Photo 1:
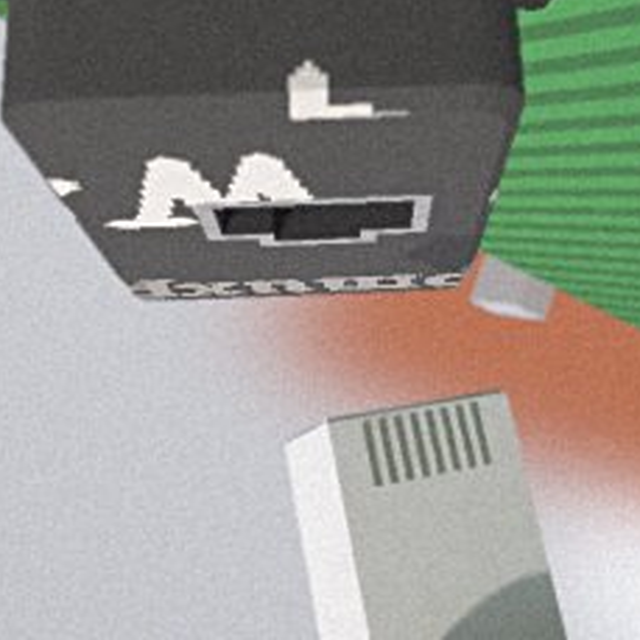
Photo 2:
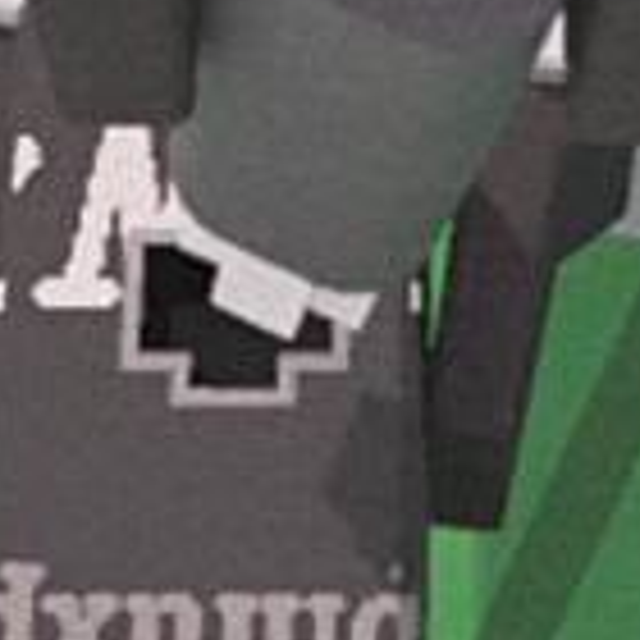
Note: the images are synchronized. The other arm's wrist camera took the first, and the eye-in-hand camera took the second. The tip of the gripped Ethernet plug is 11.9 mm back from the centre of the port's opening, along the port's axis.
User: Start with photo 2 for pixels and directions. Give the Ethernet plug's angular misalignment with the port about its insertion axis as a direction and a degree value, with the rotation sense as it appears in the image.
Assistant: clockwise 23.7 deg

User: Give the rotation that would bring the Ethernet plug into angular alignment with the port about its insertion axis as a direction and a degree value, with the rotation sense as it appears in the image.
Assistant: anticlockwise 23.7 deg

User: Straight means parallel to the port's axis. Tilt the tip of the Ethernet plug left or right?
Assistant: Right
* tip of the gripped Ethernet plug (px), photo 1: (394, 414)
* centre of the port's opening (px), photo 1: (315, 218)
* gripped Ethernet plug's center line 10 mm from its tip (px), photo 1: (433, 597)
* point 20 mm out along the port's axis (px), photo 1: (324, 567)
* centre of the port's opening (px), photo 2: (237, 298)
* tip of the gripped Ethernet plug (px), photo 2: (291, 239)
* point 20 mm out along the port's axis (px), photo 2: (201, 202)
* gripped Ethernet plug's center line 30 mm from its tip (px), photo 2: (355, 56)
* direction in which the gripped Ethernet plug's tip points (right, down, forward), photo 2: [-0.17, 0.36, 0.92]
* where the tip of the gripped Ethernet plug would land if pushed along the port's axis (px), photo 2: (306, 294)
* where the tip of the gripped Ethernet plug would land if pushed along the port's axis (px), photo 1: (384, 213)
